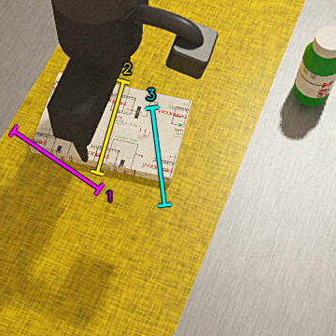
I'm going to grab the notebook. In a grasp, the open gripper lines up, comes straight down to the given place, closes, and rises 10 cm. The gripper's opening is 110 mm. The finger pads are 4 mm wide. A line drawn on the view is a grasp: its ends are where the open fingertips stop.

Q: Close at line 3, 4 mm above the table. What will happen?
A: A finger hits the notebook on the way in.
